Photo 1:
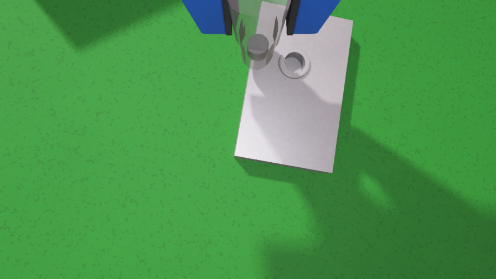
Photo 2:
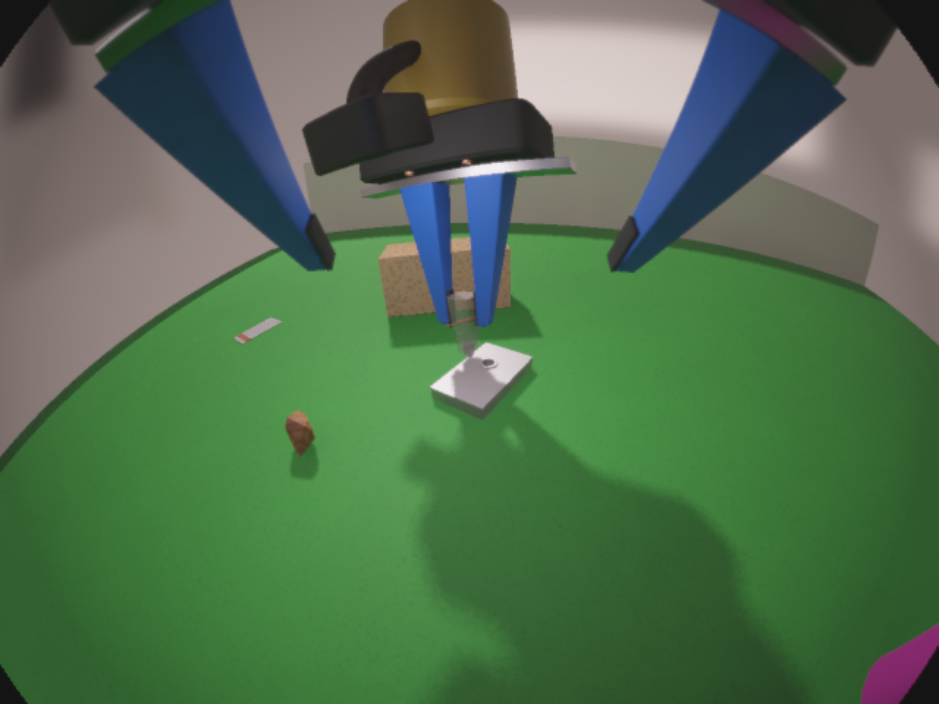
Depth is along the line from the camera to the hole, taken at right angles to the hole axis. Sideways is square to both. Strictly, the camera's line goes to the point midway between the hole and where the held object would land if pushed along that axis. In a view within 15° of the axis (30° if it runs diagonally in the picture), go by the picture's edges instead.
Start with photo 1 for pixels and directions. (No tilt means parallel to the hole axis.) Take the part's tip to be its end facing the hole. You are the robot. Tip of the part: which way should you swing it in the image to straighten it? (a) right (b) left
b

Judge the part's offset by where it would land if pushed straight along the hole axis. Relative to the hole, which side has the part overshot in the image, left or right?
Left

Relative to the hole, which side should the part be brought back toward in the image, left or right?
Right
